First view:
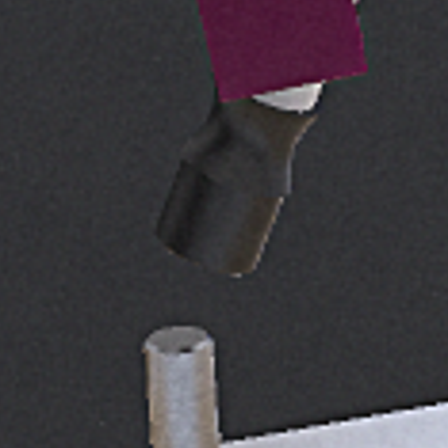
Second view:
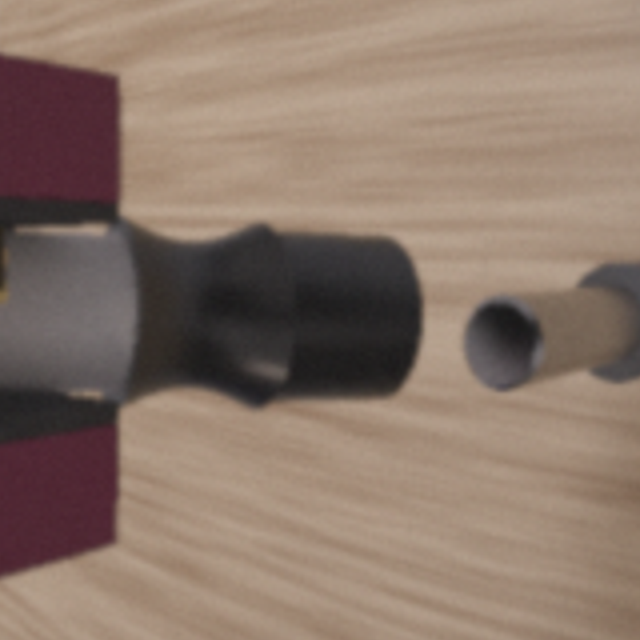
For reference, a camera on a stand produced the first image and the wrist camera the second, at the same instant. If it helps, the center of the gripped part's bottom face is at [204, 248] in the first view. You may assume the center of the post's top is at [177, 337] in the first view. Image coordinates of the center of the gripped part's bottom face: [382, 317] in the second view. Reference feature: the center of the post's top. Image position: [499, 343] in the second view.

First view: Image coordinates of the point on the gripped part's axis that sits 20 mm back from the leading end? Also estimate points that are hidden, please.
[250, 133]
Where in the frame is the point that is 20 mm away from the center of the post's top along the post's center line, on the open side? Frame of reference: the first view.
[167, 216]
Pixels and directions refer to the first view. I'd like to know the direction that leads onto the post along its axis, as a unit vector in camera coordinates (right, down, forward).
[0.04, 0.91, 0.41]
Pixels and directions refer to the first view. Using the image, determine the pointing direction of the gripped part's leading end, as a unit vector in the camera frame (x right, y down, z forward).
[-0.38, 0.84, 0.38]
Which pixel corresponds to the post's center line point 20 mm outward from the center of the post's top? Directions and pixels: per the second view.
[400, 359]
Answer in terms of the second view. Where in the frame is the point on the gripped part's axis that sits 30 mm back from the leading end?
[88, 312]
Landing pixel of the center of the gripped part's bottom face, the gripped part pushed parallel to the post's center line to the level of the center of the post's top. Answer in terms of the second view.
[459, 310]
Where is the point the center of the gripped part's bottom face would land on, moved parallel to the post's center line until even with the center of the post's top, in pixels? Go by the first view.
[212, 343]
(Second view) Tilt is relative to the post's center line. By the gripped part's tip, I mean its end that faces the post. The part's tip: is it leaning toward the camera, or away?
toward
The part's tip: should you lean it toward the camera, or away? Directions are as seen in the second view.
away
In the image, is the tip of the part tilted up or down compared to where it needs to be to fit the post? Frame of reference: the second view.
down
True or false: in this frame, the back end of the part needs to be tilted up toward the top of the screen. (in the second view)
False
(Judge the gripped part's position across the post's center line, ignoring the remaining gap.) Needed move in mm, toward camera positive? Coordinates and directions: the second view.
5 mm
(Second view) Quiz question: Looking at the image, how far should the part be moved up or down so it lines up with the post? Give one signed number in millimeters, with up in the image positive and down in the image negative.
-4 mm
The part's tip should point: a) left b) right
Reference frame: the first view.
b
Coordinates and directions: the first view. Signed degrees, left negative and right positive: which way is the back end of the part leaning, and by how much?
+24°
